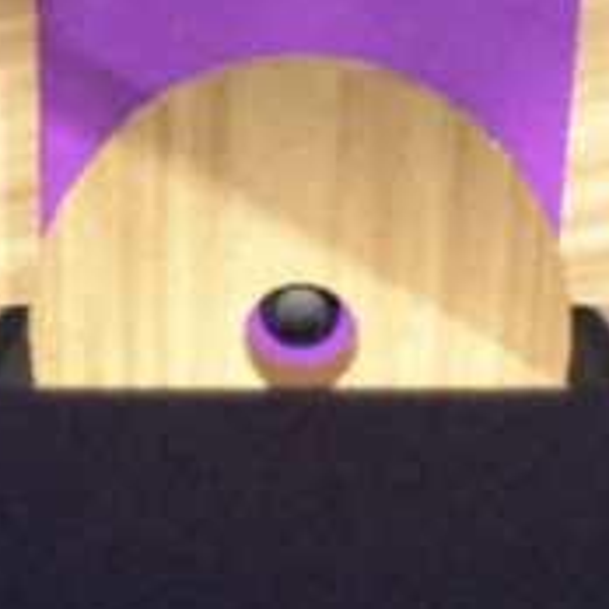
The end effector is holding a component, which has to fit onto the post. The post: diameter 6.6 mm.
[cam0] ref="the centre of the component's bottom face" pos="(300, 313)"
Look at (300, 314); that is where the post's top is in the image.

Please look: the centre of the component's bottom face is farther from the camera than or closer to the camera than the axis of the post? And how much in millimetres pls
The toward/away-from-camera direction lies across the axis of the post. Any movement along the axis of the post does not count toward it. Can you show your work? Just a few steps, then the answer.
Leading end at (300, 313), post at (300, 314)
Gap along the axis ≈ 3.1 mm
Pushed straight on, it lands at (300, 302)
Its miss has a component of 12.0 px closer to the camera
Scale that way ≈ 12.1 px/mm
Offset = 12.0 / 12.1 = 1.0 mm
So: closer, 1.0 mm
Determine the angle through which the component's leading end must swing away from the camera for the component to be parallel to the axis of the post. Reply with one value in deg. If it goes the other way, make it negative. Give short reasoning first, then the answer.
If it were straight, the component would be seen about 17° from end-on
It's seen about 17° from end-on
Its tail end leans 17 - 17 = 0°
So: 0
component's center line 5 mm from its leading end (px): (300, 333)
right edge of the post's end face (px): (327, 314)
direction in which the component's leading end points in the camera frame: [0.00, -0.33, 0.94]
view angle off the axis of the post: 17°
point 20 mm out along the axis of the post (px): (300, 401)
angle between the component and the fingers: 0°
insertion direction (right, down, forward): [0.00, -0.33, 0.94]
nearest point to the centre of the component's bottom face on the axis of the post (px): (300, 325)
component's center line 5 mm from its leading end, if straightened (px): (300, 333)
